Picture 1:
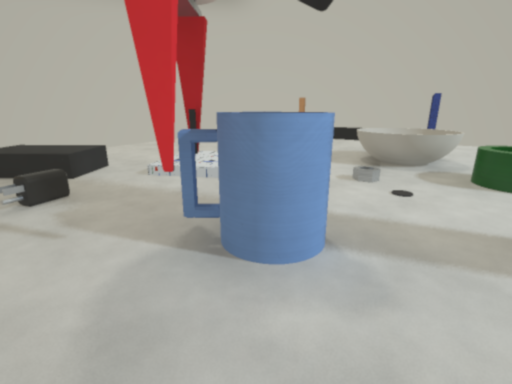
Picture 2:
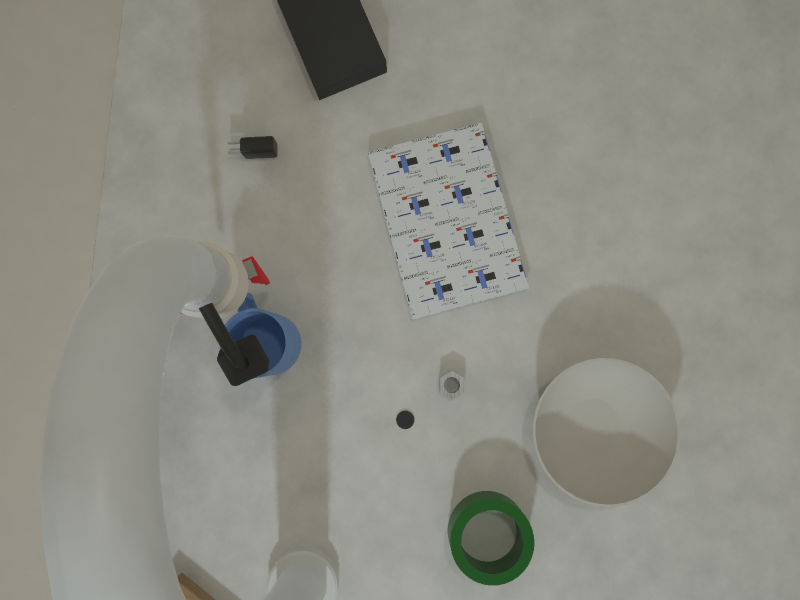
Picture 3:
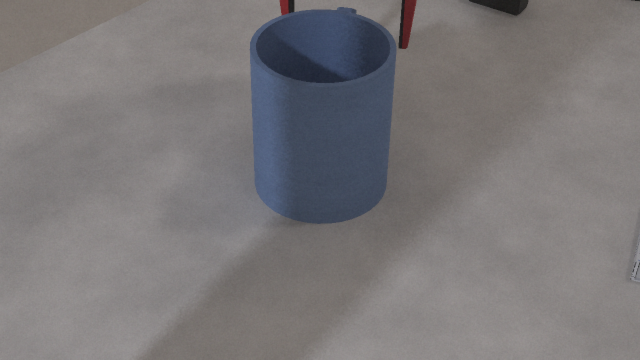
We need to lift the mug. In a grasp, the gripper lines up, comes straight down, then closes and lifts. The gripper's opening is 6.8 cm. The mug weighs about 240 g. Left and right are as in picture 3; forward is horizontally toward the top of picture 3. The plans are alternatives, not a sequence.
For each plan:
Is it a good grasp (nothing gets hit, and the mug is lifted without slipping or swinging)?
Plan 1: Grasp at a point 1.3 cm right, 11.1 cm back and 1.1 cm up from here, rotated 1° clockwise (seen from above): No.
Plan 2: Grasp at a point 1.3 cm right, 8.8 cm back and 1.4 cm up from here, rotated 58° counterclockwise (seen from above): No.
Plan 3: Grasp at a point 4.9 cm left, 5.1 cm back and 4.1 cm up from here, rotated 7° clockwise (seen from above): No.
